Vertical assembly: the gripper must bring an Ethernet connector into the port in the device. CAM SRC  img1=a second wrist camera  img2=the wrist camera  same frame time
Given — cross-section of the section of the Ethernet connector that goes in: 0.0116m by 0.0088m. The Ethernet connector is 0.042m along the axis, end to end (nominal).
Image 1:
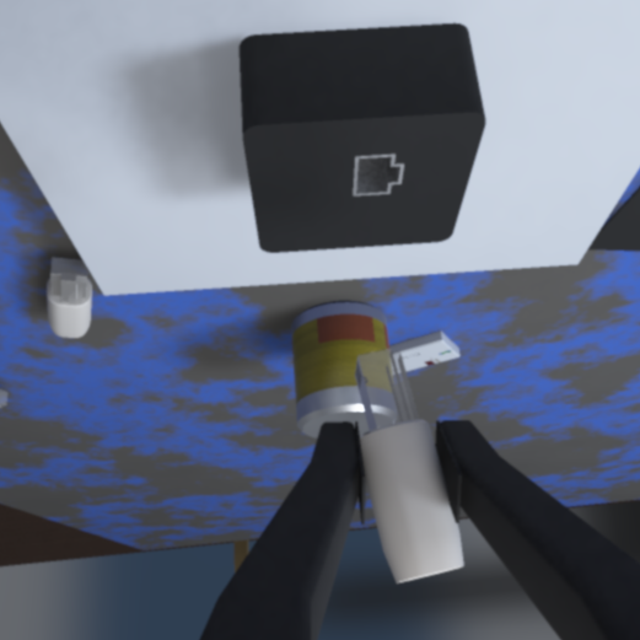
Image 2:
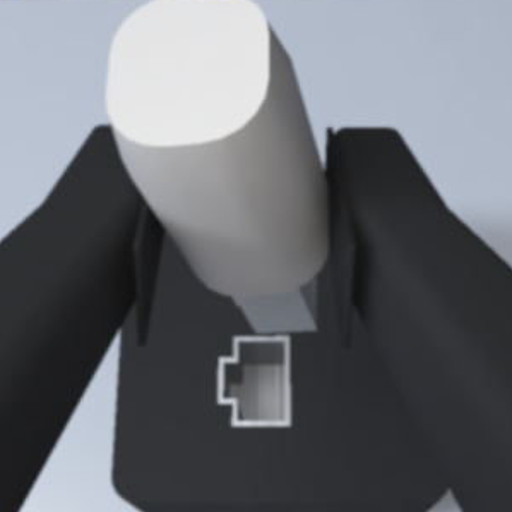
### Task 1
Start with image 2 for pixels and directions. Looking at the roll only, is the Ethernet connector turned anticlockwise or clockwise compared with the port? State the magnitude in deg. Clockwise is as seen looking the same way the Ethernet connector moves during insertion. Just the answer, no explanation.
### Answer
0.0 degrees

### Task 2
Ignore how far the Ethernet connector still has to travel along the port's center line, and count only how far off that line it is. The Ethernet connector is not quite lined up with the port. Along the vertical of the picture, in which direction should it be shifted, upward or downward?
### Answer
Downward

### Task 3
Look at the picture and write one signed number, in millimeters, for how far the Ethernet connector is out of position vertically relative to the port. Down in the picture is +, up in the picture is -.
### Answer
-0.7 mm

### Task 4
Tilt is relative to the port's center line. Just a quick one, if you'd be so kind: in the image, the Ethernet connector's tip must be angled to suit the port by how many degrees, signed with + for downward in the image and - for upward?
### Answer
-3.7°

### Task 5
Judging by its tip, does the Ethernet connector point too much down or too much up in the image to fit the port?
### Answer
down

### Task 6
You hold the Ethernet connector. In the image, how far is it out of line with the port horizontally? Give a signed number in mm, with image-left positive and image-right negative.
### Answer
-4.5 mm
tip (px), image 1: x=372, y=361
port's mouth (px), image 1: x=373, y=175
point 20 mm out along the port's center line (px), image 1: x=382, y=254
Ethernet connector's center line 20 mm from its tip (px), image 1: x=398, y=457
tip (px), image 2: x=287, y=282
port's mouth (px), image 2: x=261, y=380
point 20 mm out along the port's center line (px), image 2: x=255, y=345
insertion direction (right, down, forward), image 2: [0.05, 0.39, 0.92]
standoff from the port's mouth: 43.9 mm
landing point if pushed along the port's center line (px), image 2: x=291, y=375
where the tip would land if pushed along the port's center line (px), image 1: x=352, y=179

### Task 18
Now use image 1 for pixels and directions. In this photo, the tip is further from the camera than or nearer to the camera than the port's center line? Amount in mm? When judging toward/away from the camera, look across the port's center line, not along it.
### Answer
further, 0.2 mm
